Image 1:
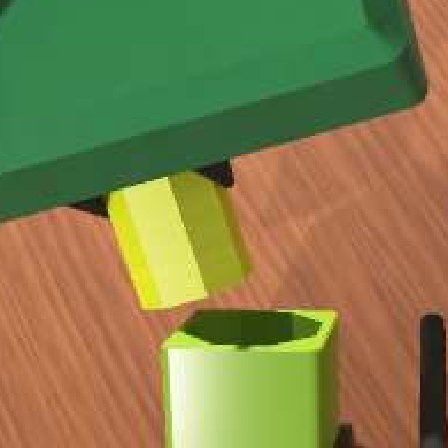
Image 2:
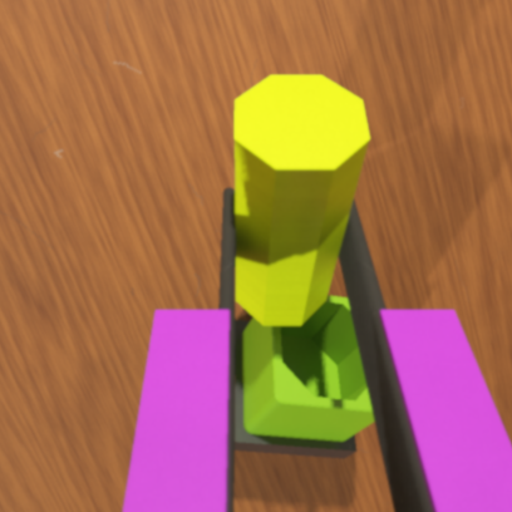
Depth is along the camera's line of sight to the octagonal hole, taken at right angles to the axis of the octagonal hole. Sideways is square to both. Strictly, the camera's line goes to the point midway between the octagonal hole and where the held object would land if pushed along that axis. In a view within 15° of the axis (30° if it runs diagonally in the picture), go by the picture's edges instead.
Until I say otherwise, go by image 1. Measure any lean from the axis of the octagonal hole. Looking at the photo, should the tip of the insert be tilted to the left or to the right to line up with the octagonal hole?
To the left.
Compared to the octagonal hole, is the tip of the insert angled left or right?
Right.
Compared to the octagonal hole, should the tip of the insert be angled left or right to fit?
Left.
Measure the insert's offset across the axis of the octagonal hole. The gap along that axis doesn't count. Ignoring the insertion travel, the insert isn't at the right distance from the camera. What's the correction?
Bring it closer to the camera.
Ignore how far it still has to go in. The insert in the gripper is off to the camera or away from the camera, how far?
Away from the camera, 18 mm.
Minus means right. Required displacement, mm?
-12 mm
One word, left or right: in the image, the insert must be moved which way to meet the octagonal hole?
right
